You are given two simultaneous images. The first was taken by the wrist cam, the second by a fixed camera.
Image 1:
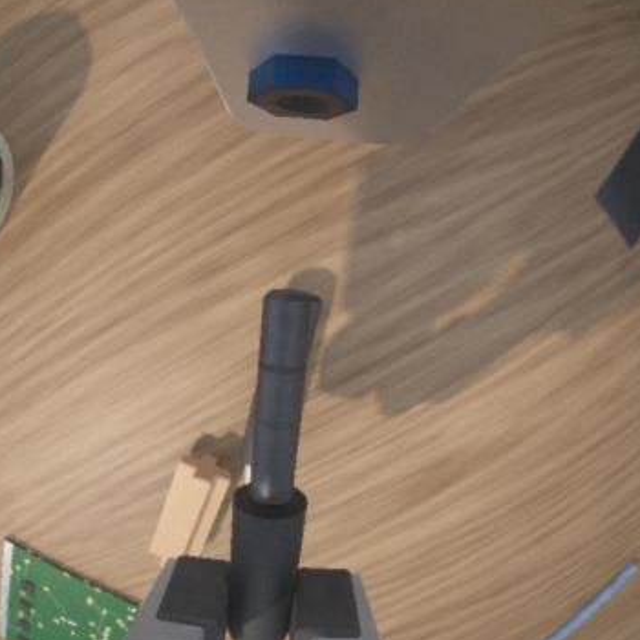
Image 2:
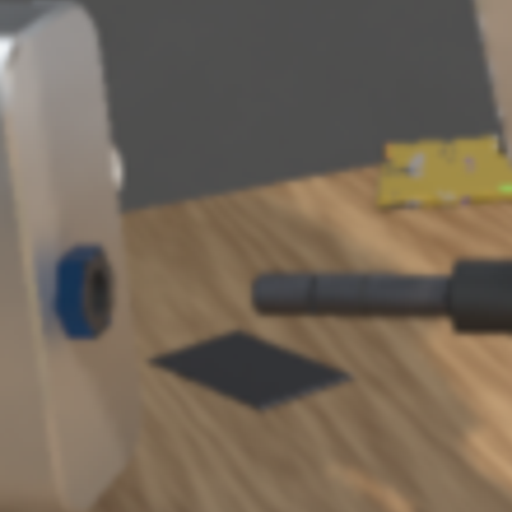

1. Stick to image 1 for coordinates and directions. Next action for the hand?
It's lined up and straight, so slide it straight in.
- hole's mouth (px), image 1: (302, 104)
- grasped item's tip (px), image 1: (288, 291)
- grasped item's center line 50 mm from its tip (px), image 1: (261, 595)
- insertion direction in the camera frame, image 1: [0.08, -0.98, -0.17]
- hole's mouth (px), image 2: (98, 292)
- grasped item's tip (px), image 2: (255, 294)
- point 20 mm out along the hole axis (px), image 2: (226, 294)
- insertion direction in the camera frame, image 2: [-0.94, -0.04, 0.34]
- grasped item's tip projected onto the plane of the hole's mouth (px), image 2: (98, 293)
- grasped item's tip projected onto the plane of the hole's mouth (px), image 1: (303, 104)
